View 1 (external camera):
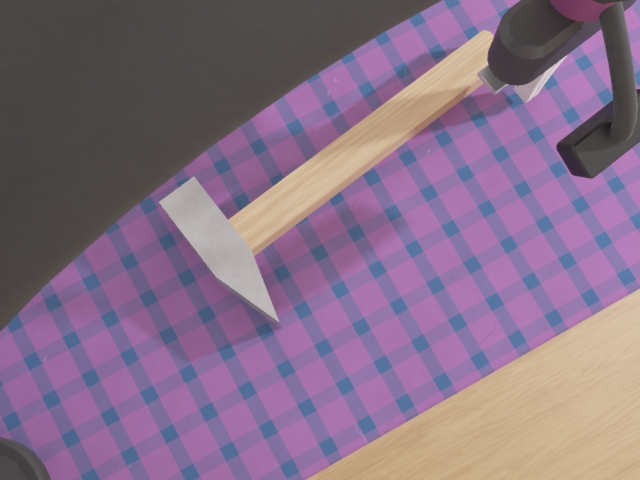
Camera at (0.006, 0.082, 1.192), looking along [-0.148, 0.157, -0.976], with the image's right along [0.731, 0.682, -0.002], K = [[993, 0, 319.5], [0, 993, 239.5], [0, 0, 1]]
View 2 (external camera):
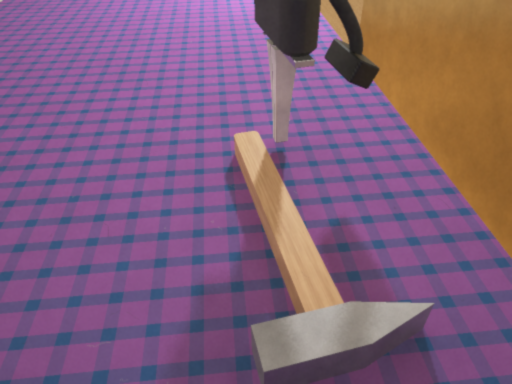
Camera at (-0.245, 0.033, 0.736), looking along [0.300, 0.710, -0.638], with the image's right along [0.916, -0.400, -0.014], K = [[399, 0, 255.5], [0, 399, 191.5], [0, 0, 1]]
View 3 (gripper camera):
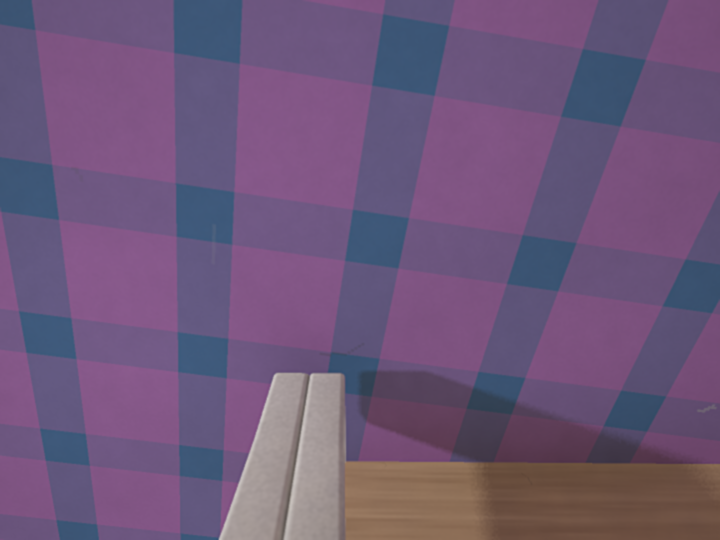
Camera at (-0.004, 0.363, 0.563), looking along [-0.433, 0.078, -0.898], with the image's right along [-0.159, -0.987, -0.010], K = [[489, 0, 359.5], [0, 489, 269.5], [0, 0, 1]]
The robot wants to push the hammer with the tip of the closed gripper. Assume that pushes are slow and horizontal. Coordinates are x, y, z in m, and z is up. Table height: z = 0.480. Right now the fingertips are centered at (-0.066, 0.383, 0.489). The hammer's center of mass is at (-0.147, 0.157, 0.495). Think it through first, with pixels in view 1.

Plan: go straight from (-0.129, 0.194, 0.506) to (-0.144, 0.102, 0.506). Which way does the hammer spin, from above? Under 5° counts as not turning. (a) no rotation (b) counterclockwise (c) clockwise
Center of mass: (237, 233)
Path: (289, 210) to (183, 289)
Looking along the push, its line passes 0.011 m left of the center of mass.
Pushing on the left turns it clockwise.
Answer: c
